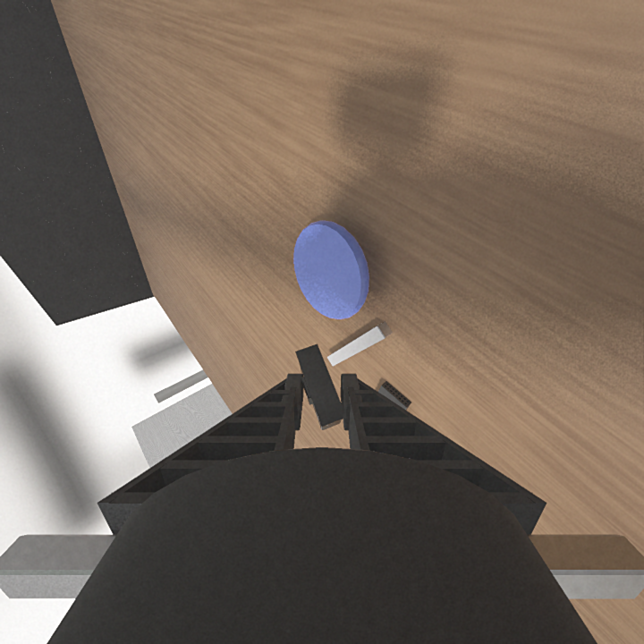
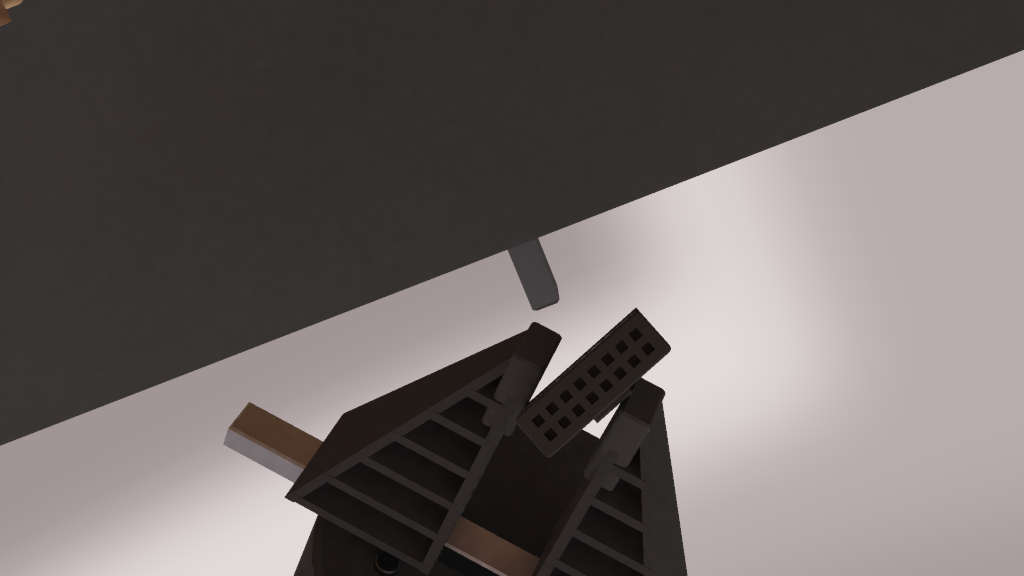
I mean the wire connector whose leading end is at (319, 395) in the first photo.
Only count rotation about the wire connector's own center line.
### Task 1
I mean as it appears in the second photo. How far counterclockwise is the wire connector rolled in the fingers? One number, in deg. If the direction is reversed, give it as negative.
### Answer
-21
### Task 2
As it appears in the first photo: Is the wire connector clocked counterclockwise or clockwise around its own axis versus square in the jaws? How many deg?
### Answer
Counterclockwise, 21°
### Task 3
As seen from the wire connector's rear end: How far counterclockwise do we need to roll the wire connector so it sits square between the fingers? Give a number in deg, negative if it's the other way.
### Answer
-21
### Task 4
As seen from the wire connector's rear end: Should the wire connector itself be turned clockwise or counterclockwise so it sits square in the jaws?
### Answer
Clockwise
